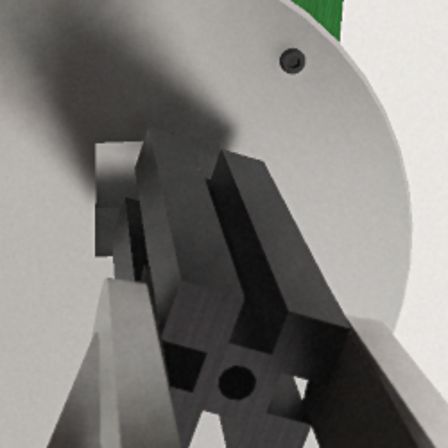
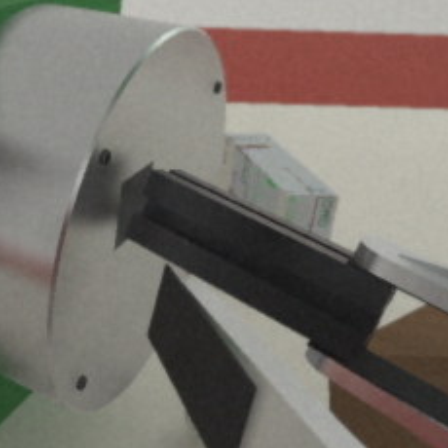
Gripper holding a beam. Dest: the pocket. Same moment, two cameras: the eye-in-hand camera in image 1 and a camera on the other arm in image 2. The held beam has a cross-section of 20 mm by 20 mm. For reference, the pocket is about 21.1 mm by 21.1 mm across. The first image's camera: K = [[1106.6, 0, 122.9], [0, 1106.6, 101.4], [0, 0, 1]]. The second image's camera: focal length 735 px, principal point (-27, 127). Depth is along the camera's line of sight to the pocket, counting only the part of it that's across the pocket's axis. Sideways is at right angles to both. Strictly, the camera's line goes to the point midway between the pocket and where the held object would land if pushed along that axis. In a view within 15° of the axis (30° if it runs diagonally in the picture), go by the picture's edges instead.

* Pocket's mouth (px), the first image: (156, 197)
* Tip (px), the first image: (187, 199)
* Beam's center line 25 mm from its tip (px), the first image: (203, 257)
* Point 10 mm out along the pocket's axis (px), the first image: (169, 222)
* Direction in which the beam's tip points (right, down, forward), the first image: [-0.04, -0.25, 0.97]
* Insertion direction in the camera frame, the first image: [-0.19, -0.32, 0.93]
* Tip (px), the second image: (152, 201)
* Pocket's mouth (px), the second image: (134, 204)
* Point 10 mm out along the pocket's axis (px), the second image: (166, 215)
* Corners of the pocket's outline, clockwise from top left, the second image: (121, 183), (153, 160), (145, 224), (113, 251)
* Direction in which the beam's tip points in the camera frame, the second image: [-0.74, -0.39, 0.55]
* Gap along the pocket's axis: 6 mm
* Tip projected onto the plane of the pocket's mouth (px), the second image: (132, 195)
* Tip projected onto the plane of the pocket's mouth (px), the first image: (178, 184)
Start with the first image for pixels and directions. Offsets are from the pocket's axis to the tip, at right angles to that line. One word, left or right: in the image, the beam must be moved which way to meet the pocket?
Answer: left
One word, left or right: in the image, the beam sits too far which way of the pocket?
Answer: right
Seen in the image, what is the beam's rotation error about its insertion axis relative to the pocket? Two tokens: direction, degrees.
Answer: clockwise 17
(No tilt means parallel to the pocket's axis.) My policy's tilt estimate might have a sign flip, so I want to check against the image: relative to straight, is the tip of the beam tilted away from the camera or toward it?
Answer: The tip is tilted away from the camera.
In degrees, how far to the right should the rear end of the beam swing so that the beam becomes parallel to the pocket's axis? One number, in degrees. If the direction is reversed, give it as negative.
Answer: 6
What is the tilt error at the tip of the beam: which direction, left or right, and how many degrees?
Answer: Right, 6°
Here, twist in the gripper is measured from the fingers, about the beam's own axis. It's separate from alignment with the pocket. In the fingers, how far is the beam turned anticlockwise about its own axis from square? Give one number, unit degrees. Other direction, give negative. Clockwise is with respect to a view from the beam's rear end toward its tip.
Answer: -7
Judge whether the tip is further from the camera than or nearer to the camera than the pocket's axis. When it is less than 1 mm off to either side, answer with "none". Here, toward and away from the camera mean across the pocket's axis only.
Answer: none
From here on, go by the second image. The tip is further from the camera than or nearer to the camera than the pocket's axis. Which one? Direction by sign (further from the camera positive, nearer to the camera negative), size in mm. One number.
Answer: -4
